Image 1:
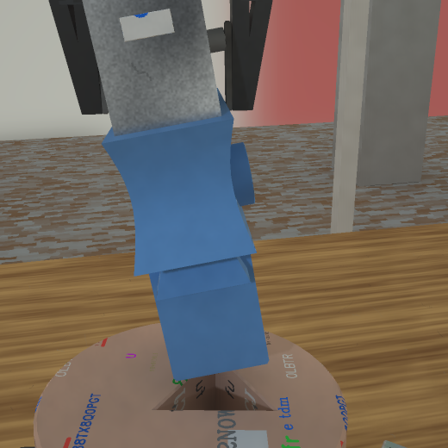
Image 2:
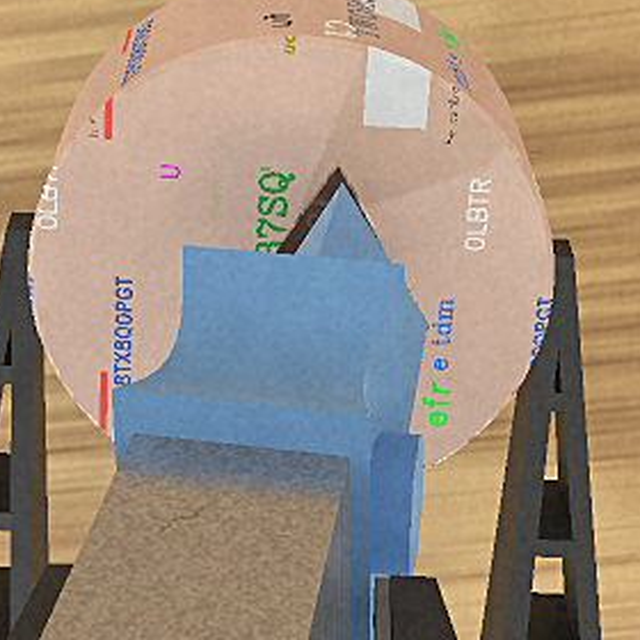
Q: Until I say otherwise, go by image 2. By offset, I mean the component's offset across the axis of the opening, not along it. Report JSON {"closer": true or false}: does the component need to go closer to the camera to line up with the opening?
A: {"closer": false}
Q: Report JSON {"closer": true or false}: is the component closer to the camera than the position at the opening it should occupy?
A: {"closer": true}
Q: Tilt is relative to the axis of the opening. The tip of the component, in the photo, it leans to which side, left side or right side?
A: right
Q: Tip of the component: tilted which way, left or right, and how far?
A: 10° to the right
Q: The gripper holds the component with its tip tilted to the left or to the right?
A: The tip is tilted to the right.
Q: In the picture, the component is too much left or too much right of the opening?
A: Too much right
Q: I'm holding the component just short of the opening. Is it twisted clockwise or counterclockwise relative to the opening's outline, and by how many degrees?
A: Counterclockwise, 4 degrees.
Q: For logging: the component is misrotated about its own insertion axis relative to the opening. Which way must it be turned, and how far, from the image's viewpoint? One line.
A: clockwise 4 degrees
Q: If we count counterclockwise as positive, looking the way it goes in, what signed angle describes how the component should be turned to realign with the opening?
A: -4°
